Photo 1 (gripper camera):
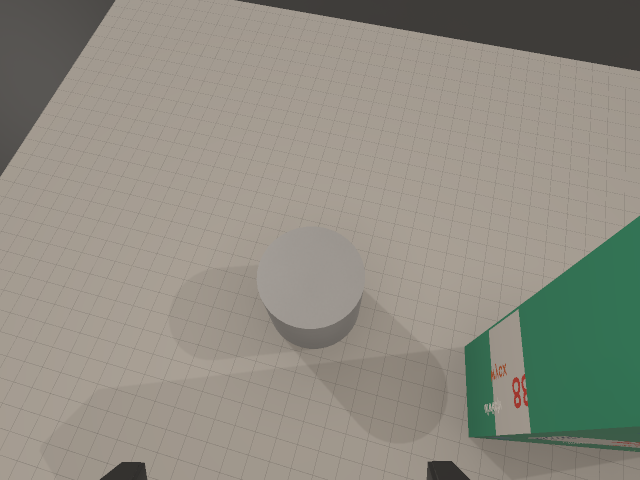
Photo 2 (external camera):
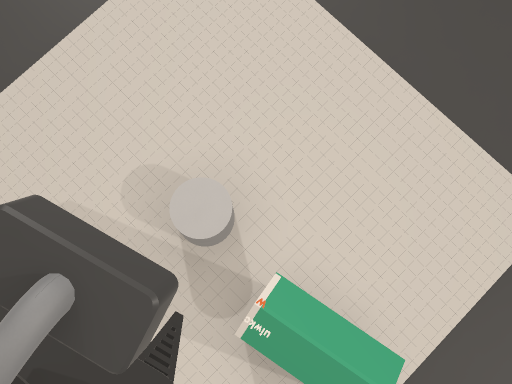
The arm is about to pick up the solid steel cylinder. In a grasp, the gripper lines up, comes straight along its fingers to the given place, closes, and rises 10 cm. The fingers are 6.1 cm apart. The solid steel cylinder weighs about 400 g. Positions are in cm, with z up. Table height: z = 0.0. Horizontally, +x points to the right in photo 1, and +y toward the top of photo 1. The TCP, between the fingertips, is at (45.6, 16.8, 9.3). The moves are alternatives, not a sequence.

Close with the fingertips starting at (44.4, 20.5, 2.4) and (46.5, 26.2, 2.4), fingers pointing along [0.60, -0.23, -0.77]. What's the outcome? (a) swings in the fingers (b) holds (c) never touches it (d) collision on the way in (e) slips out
b

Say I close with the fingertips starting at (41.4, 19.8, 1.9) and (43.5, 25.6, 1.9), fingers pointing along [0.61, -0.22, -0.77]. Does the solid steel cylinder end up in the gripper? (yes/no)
no

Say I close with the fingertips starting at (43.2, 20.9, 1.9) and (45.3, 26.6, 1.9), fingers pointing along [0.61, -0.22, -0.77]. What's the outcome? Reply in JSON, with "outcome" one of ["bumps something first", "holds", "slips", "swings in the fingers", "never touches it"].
{"outcome": "slips"}

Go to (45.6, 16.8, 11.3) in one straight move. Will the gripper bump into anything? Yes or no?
No

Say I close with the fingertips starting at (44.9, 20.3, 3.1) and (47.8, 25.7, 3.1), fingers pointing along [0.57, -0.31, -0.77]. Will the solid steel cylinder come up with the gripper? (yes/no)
yes

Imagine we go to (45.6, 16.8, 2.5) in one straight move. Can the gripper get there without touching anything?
Yes.

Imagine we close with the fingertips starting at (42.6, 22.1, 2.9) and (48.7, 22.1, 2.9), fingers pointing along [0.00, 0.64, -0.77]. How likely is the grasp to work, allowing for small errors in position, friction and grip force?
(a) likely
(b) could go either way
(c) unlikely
b

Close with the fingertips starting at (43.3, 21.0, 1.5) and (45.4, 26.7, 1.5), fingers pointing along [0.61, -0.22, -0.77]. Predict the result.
It slips out as the fingers close.

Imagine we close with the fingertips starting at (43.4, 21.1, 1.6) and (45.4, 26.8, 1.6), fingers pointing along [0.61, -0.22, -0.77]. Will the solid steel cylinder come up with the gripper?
No

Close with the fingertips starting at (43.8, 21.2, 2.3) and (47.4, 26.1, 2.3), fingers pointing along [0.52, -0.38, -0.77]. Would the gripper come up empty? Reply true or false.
false
